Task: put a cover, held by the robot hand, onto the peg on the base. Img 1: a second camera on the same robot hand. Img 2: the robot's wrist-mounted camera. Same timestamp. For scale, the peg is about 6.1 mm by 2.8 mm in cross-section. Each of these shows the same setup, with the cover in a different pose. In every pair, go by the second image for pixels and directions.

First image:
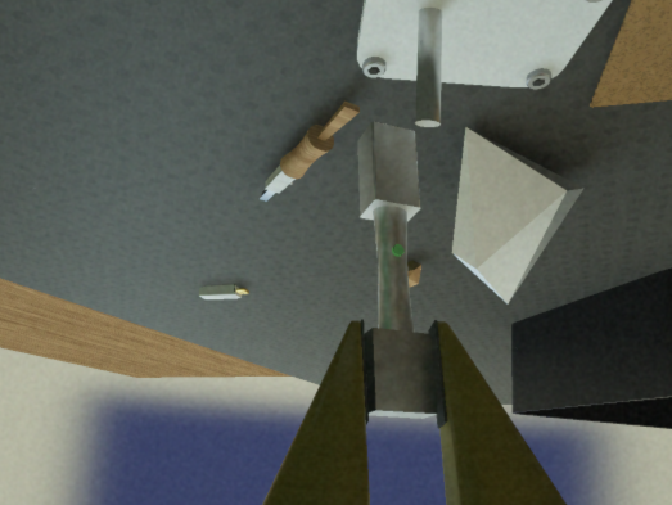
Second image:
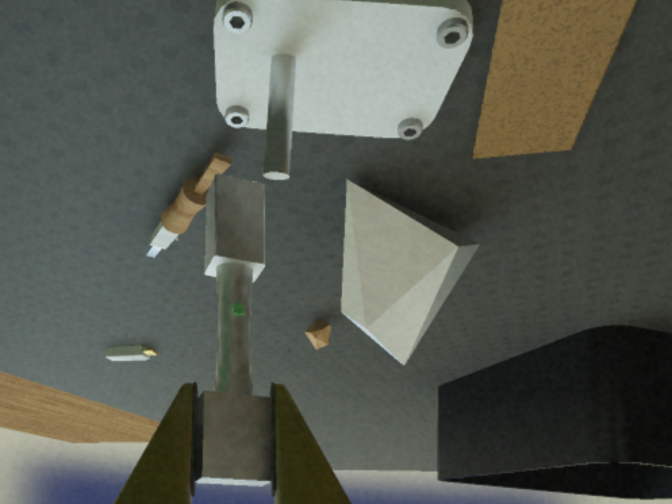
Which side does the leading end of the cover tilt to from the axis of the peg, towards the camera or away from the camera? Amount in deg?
Away, 5 deg
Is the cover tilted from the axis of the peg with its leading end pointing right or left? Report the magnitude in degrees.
Left, 4 deg
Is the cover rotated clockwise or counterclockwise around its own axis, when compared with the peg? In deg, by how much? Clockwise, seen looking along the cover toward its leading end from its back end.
Clockwise, 17 deg
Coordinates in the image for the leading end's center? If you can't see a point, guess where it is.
(235, 189)

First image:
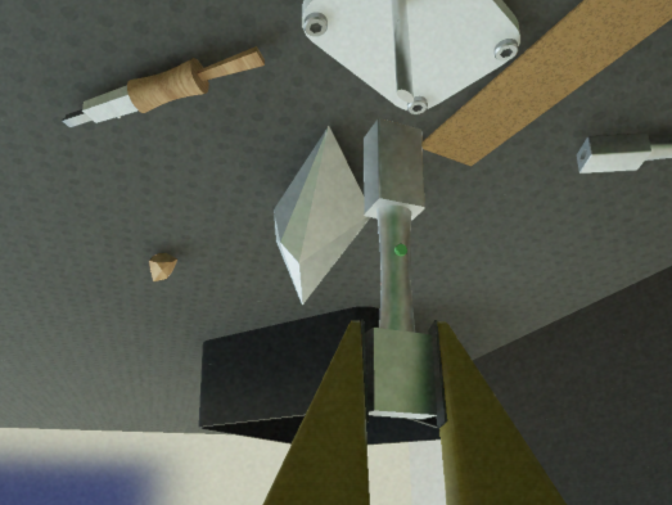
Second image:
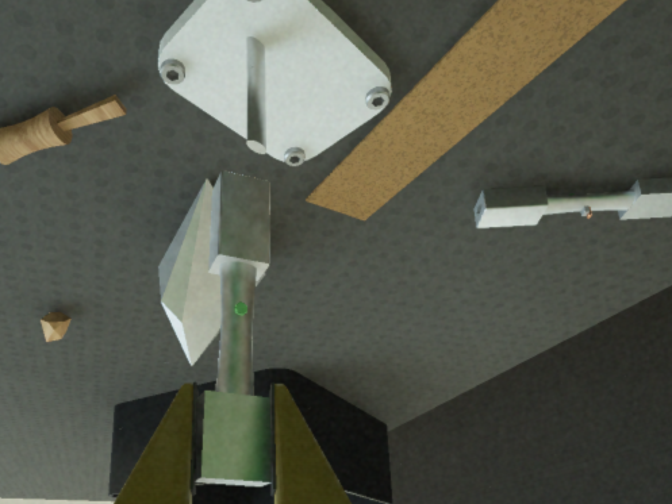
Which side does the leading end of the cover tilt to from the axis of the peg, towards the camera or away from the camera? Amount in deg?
Towards, 1 deg
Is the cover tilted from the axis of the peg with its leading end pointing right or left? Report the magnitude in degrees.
Right, 1 deg
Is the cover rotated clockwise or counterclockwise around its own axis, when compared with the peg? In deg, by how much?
Counterclockwise, 24 deg
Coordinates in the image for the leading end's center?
(240, 186)

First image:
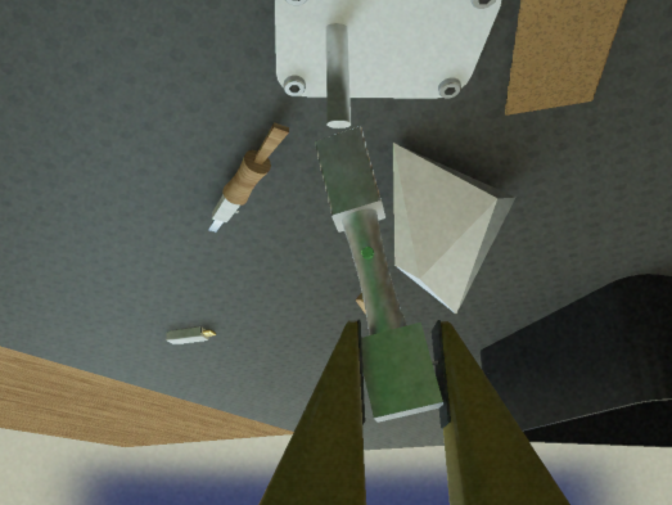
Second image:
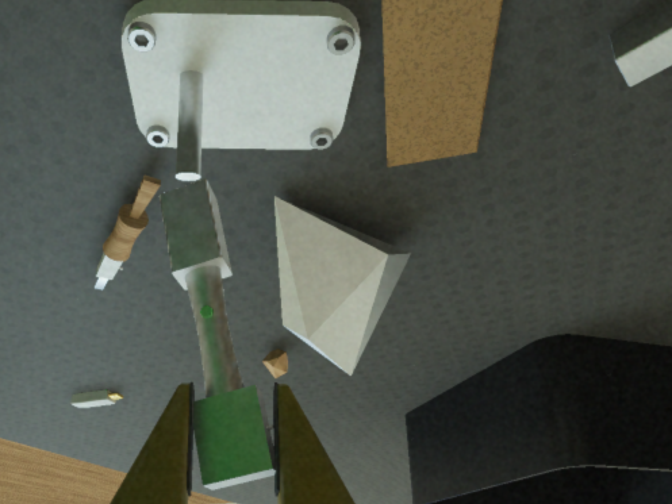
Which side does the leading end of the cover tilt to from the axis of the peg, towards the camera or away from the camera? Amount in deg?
Away, 2 deg
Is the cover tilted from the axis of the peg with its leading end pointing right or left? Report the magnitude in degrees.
Left, 10 deg
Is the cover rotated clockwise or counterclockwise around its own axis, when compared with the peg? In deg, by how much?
Counterclockwise, 16 deg
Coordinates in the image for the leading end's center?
(188, 197)

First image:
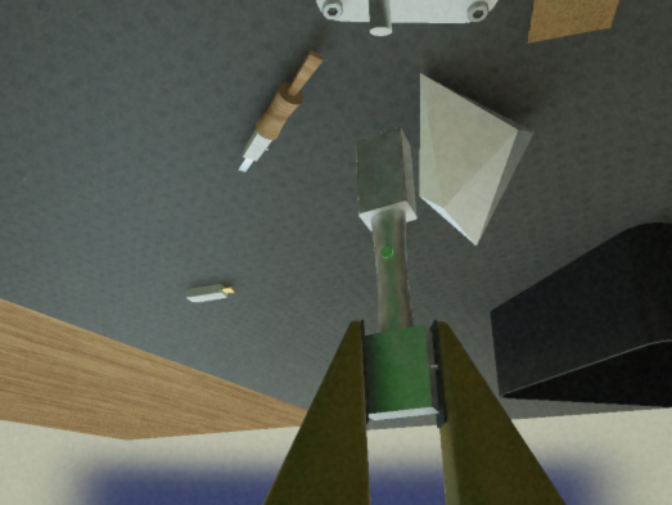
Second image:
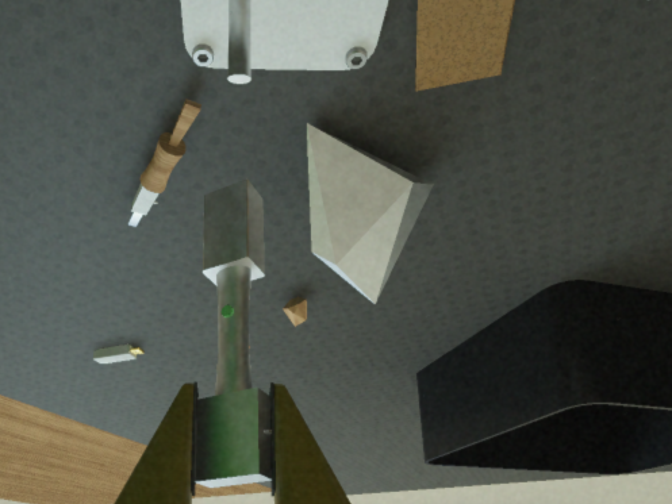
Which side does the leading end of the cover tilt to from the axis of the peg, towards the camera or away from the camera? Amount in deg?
Away, 3 deg
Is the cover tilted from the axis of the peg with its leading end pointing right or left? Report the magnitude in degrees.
0 deg
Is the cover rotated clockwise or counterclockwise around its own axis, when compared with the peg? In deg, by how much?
Counterclockwise, 29 deg
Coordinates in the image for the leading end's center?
(233, 197)

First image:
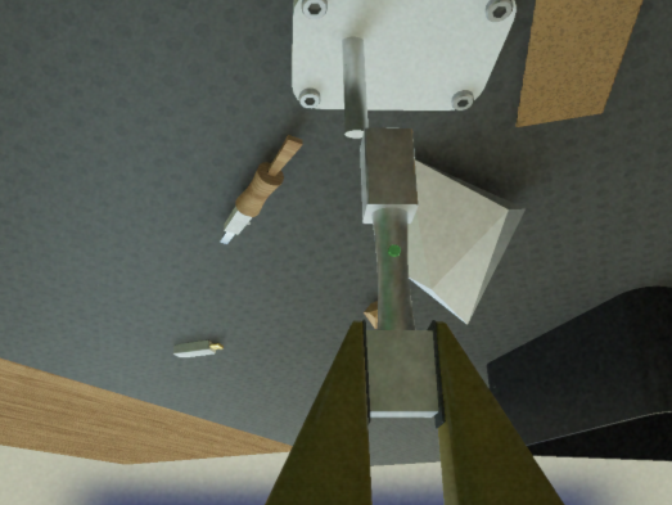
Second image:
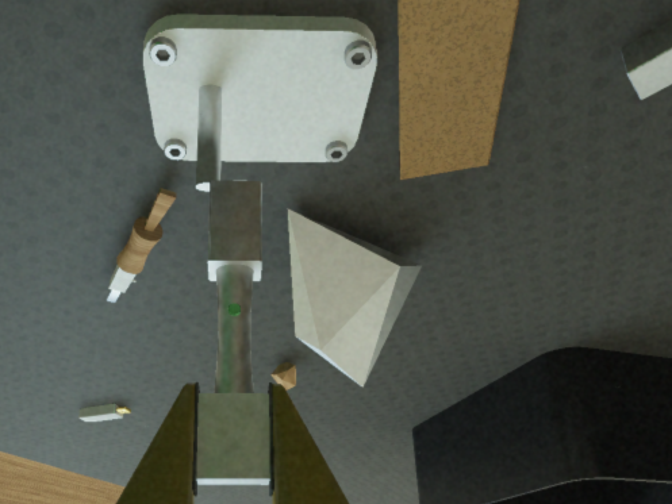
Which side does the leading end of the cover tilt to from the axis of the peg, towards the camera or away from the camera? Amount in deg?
Towards, 2 deg
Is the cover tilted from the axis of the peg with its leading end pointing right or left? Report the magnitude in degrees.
0 deg
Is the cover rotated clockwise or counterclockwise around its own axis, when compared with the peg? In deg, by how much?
0 deg
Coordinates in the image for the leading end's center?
(235, 192)

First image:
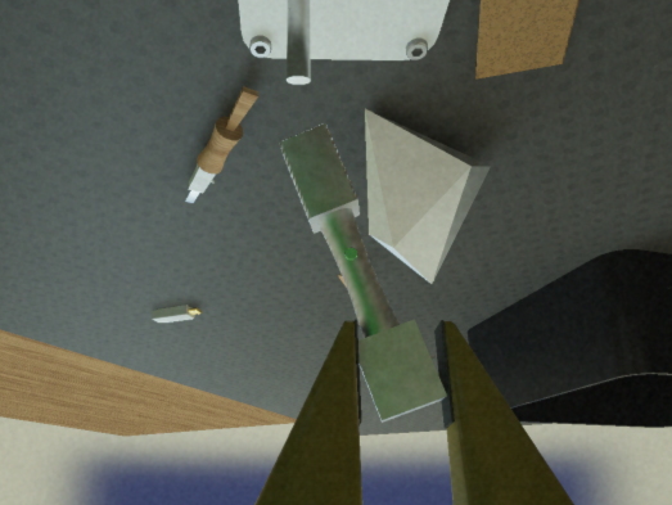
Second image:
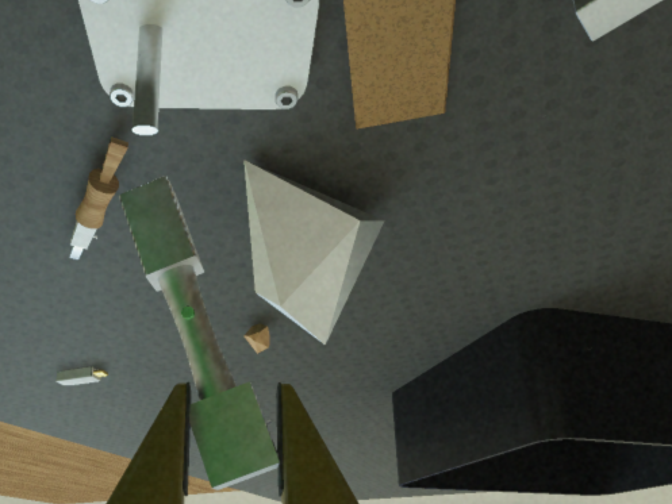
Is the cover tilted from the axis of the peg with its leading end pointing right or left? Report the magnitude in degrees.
Left, 19 deg
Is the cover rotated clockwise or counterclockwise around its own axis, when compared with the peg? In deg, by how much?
Counterclockwise, 10 deg
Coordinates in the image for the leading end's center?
(147, 195)
